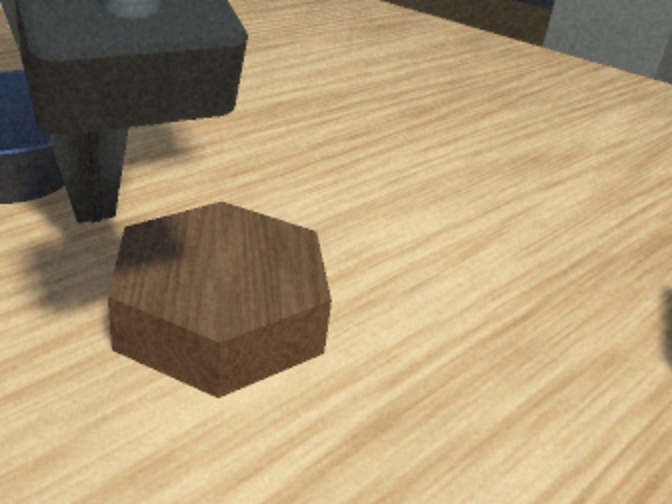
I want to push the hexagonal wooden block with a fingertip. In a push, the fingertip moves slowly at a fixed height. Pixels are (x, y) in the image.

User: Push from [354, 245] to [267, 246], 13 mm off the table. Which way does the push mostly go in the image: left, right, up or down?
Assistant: left

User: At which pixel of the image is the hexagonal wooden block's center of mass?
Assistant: [220, 287]

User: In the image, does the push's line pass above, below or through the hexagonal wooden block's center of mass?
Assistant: Above it

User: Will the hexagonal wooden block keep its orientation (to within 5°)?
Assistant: No
